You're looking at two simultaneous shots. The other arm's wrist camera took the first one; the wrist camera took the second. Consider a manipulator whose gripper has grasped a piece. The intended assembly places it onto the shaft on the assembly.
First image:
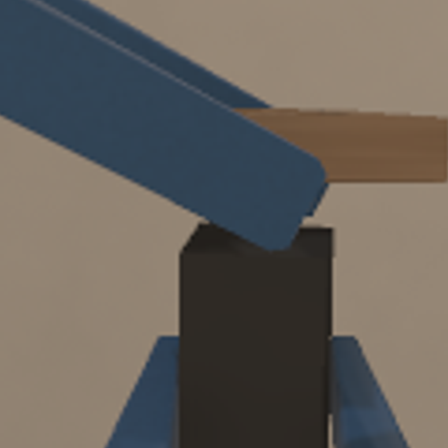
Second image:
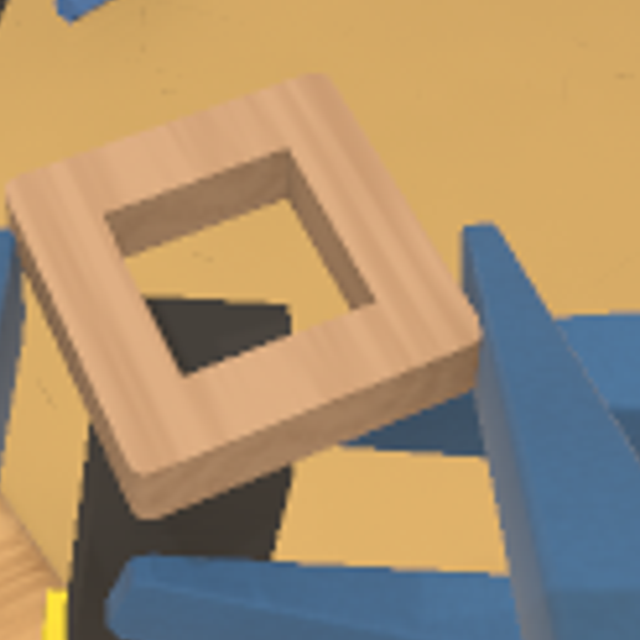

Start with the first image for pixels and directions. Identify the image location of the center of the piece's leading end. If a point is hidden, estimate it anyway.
(273, 173)
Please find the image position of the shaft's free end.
(259, 239)
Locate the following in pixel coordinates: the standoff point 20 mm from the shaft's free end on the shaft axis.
(264, 16)
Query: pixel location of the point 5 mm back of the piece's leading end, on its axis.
(275, 116)
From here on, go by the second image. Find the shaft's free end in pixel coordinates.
(198, 378)
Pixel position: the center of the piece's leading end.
(237, 308)
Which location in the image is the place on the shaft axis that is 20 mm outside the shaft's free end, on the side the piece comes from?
(232, 192)
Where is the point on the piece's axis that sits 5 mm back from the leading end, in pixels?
(237, 261)
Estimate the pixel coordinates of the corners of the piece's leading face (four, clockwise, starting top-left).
(6, 233), (322, 119), (484, 387), (138, 528)
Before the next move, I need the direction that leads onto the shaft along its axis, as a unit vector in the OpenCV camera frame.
[-0.11, 0.73, 0.68]
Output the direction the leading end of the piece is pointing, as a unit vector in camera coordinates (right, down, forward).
[0.02, 0.73, 0.68]
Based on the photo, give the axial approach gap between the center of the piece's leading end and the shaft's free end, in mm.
6 mm
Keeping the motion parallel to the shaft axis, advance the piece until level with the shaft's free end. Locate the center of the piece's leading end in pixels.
(226, 363)
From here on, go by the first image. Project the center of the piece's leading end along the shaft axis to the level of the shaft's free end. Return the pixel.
(272, 244)
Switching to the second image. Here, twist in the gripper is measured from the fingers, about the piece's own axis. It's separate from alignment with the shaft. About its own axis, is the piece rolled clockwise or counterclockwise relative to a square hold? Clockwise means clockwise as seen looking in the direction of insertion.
counterclockwise
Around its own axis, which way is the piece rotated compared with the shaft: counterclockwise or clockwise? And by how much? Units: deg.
counterclockwise, 24°
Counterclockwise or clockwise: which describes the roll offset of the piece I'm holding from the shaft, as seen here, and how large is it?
Counterclockwise, 24°.
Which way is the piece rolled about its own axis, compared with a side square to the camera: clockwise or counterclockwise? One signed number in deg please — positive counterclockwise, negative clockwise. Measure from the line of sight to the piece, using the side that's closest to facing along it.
23
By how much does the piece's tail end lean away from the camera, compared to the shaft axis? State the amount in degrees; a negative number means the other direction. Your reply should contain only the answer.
-1
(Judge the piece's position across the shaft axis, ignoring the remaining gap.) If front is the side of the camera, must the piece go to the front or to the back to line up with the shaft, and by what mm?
To the front, 2 mm.
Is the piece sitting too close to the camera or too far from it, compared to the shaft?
Too far
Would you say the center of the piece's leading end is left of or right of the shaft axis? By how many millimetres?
right, 2 mm
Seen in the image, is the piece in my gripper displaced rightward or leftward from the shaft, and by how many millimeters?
Rightward, 2 mm
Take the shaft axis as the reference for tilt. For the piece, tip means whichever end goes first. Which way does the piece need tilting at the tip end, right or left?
Left
